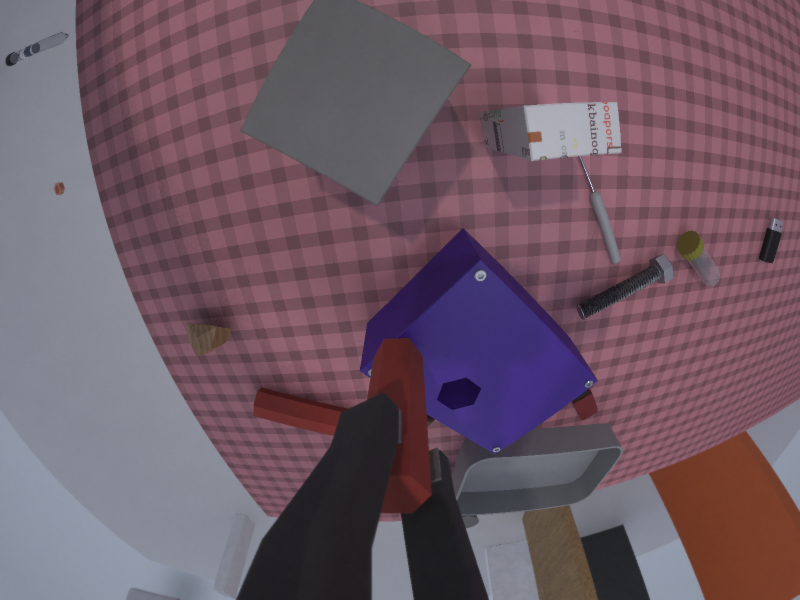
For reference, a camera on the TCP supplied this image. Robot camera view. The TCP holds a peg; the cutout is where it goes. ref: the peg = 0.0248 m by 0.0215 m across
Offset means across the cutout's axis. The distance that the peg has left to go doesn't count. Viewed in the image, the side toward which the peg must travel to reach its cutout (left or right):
Right
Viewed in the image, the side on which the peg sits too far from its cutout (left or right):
Left
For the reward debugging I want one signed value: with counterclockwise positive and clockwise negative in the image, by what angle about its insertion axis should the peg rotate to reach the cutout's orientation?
15°
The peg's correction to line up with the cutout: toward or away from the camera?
Away
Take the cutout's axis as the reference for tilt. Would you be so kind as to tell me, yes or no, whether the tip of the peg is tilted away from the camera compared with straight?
Yes
